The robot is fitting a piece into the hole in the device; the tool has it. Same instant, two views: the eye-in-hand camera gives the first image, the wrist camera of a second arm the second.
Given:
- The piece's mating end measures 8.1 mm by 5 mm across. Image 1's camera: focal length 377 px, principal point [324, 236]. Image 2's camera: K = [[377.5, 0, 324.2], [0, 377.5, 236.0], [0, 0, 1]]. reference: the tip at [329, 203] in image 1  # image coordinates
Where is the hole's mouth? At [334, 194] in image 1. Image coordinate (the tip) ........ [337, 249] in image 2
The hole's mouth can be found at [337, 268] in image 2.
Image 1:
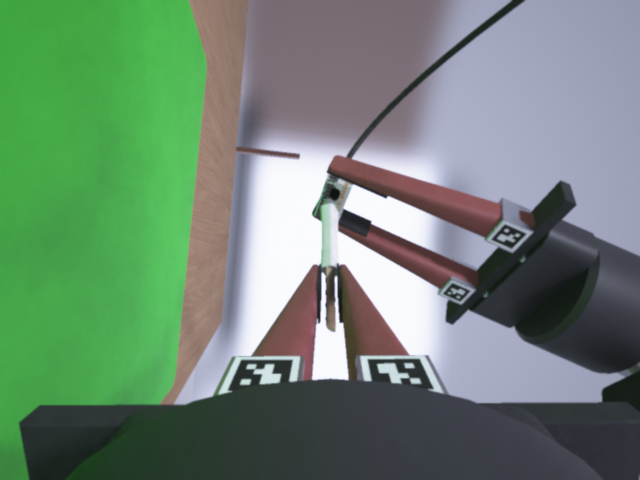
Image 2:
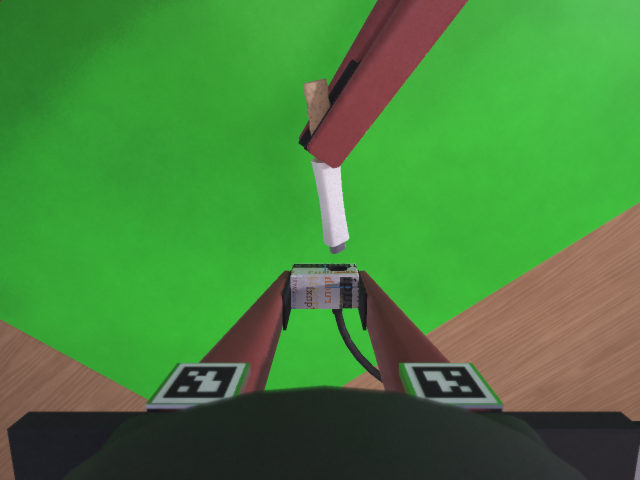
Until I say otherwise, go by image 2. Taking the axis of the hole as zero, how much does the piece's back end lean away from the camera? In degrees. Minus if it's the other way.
-14

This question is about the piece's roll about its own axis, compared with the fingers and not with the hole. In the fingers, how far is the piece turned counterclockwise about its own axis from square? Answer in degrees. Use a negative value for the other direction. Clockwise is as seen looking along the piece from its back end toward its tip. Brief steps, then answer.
Across its tip, its midline runs from [331, 253] to [344, 246]
Square in the fingers, that would run from [329, 251] to [345, 247]
So it's rolled about 21° counterclockwise
Answer: 21

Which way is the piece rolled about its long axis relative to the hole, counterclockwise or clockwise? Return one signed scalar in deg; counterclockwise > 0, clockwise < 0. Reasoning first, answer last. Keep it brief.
Across its tip, its midline runs from [331, 253] to [344, 246]
Matched to the hole, that would run from [329, 250] to [346, 248]
So it's rolled about 36° counterclockwise
Answer: 36

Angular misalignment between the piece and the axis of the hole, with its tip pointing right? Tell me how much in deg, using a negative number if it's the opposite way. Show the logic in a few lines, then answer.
Tip at [337, 249]
50 mm back along its center line: [323, 140]
If it were straight, that would be at [339, 134]
The difference has a component of 15.5 px left
At about 2.52 px/mm, that's 15.5 / 2.52 = 6.2 mm
Its back end leans asin(6.2 / 50) = 7° that way, so its tip points right
Answer: 7
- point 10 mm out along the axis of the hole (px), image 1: [331, 205]
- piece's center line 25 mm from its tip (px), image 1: [329, 240]
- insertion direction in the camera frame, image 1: [0.19, -0.68, 0.71]
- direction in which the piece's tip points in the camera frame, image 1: [0.00, -0.81, 0.58]
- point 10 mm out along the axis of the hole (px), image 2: [337, 247]
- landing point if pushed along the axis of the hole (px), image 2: [337, 267]
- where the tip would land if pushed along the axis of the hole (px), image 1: [332, 193]
